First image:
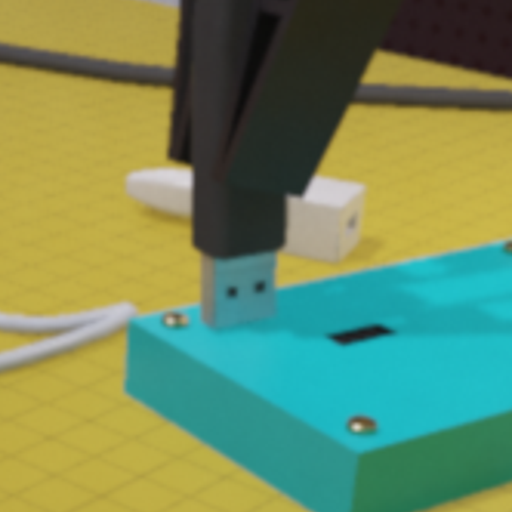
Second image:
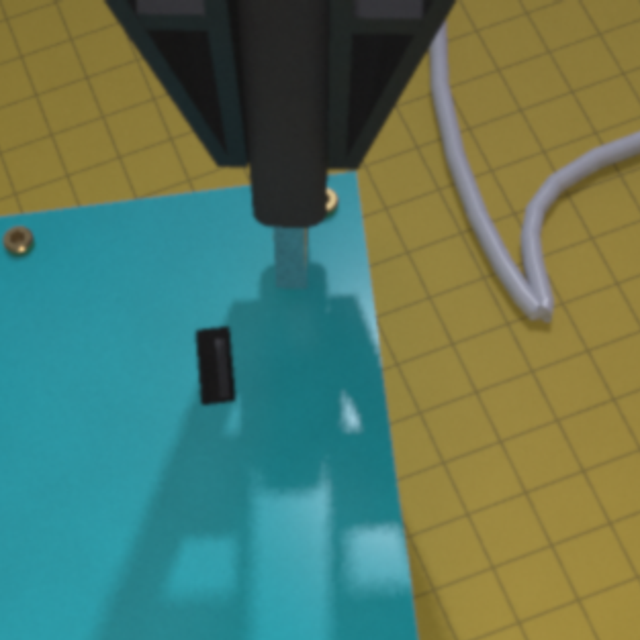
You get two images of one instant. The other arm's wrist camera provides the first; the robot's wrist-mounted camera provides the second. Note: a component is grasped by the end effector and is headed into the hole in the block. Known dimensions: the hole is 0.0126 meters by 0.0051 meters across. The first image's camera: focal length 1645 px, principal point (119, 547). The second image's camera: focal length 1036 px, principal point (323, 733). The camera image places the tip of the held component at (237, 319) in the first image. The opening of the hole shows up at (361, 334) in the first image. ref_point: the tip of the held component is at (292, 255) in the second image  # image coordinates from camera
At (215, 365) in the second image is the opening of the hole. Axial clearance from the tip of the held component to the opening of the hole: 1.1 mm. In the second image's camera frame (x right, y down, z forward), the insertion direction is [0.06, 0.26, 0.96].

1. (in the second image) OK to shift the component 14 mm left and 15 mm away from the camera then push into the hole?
No. That move goes the wrong way. Swing the component's back end 4° left, pivoting on its bottom. Twist it 6° counterclockwise, as seen from its back end. Shift the component 14 mm left and 15 mm toward the camera. Then push it straight in.
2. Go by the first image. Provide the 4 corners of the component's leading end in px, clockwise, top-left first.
(199, 321), (261, 309), (276, 317), (213, 329)
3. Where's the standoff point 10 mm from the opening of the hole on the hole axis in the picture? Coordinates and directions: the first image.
(368, 276)
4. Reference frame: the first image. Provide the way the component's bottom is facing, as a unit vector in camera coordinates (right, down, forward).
[0.02, 0.89, 0.46]
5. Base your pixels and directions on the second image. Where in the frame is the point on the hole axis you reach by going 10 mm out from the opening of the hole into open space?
(203, 319)
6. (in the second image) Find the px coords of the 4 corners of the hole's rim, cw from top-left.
(194, 329), (229, 325), (236, 401), (200, 406)
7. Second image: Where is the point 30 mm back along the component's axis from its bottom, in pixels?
(287, 64)
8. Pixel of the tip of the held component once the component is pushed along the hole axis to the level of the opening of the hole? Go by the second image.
(293, 260)
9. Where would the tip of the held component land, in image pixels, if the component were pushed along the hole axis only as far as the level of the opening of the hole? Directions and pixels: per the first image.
(237, 325)
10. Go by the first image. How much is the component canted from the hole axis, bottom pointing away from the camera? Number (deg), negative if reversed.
-2
